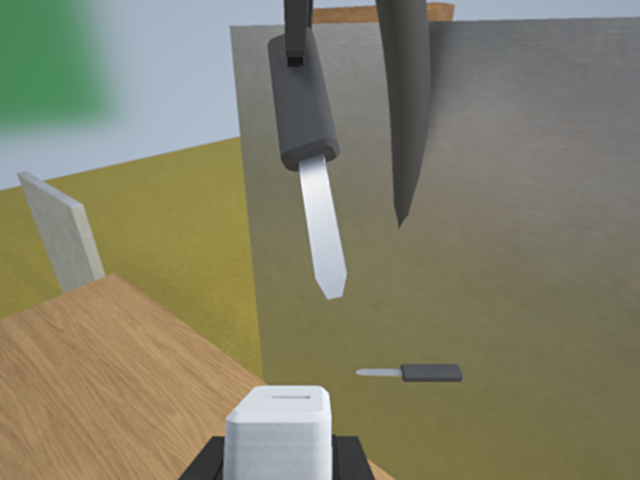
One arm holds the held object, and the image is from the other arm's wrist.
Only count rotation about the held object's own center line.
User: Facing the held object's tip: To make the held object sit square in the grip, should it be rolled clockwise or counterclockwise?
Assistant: Clockwise
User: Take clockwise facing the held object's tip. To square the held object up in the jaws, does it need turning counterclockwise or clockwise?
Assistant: Clockwise
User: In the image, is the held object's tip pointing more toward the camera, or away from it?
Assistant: Toward
